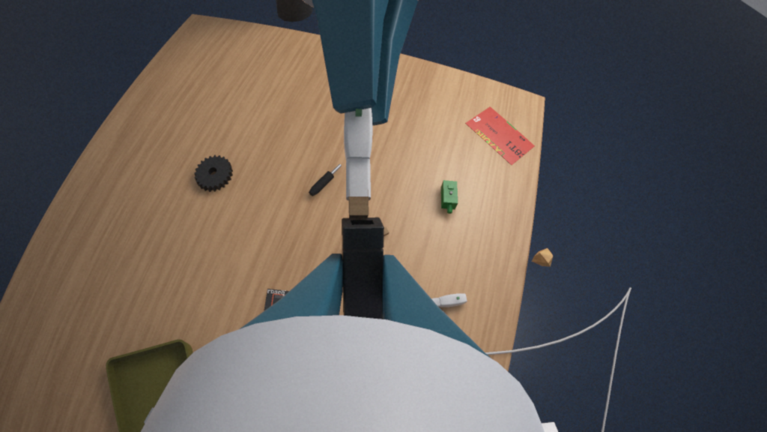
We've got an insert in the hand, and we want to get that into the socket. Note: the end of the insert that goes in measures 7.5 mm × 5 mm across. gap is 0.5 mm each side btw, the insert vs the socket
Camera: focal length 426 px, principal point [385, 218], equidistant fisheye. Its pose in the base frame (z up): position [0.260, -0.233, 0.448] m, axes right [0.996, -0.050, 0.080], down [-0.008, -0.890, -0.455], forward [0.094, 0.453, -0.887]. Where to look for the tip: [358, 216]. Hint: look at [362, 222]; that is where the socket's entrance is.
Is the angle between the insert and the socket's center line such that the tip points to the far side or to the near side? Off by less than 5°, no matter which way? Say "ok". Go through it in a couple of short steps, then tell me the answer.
If it were straight, the insert would be seen about 74° from end-on
It's seen about 106° from end-on
Its rear end leans 106 - 74 = 32° to the far side, so its tip points to the near side
So: near side
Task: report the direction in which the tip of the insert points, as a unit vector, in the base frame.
[0.00, -0.98, -0.19]
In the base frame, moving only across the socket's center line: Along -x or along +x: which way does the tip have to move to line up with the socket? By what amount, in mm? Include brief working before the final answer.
Move right ≈ 1.3 mm, along [1.00, -0.03, 0.03]
Move to the far side ≈ -2.0 mm, along [0.04, 0.69, -0.72]
x: 1.3 × 1.0 + -2.0 × 0.04 = 1.2 mm
So: +x, 1.2 mm
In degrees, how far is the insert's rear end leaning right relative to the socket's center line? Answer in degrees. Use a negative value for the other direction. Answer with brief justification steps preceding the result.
Tip at [358, 216]
30 mm back along its center line: [358, 146]
If it were straight, that would be at [359, 139]
The difference has a component of 1.4 px left
At about 2.56 px/mm, that's 1.4 / 2.56 = 0.5 mm
Its rear end leans asin(0.5 / 30) = 1° that way, so its tip points right
So: -1
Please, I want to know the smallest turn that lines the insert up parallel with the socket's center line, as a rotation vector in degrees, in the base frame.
[33, 0, 0]
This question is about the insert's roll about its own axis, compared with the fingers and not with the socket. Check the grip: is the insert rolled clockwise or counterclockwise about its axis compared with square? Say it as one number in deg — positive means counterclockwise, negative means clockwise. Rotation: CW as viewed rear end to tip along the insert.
+23
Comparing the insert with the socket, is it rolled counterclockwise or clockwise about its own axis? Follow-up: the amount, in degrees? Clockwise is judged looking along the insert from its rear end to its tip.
clockwise, 1°
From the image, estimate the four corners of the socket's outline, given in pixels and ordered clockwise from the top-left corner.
[350, 220], [372, 219], [373, 224], [351, 224]
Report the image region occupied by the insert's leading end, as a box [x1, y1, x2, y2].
[348, 214, 368, 218]
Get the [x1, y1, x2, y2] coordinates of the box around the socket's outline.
[350, 219, 373, 224]
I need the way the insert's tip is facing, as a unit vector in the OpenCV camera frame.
[0.03, 0.96, -0.27]
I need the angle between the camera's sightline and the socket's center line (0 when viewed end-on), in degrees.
73°
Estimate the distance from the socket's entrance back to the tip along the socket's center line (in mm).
1.5 mm
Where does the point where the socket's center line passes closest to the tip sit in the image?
[362, 218]
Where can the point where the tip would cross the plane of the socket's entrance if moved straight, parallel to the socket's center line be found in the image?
[358, 220]
